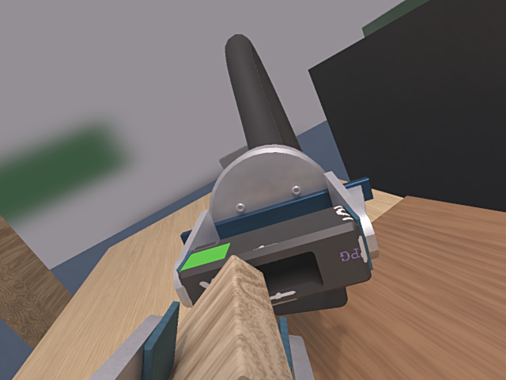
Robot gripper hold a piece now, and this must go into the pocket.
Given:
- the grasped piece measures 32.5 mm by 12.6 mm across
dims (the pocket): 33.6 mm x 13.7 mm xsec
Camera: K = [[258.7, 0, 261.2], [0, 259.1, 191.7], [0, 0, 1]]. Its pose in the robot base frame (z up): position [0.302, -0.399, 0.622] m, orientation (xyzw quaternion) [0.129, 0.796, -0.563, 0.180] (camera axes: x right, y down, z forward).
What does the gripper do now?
Tilt the piece's rear end 10 degrees left and 4 degrees to the far side, pivoting on its leading end. Twist it 34 degrees clockwise, as seen from its rear end. Shift the piece 15.5 mm right and 7.7 mm to the near side. Then guide it straight in.
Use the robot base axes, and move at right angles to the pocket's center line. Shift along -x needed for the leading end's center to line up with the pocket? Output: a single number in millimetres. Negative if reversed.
+17.1
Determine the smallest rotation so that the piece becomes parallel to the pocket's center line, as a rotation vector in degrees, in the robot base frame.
[2, 1, -11]
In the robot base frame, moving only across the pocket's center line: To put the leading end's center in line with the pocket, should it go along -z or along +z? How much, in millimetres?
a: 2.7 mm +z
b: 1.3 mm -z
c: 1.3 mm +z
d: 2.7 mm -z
d
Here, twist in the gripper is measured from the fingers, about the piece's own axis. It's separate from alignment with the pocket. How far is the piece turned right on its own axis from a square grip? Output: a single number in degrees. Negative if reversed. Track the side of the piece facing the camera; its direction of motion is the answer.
+29
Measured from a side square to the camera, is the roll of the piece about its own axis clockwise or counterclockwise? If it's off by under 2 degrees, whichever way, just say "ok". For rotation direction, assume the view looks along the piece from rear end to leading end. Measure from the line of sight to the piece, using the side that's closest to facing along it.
Clockwise
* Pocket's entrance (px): [270, 281]
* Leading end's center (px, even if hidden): [218, 302]
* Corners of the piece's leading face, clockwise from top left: [232, 255], [262, 273], [205, 347], [175, 331]
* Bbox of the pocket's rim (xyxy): [217, 250, 324, 310]
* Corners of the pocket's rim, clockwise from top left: [217, 277], [313, 250], [324, 286], [230, 310]
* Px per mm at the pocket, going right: 3.0
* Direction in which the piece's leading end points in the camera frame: [-0.14, -0.18, 0.97]
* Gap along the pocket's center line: 5.1 mm
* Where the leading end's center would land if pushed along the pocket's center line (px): [222, 293]
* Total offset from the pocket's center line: 17.3 mm
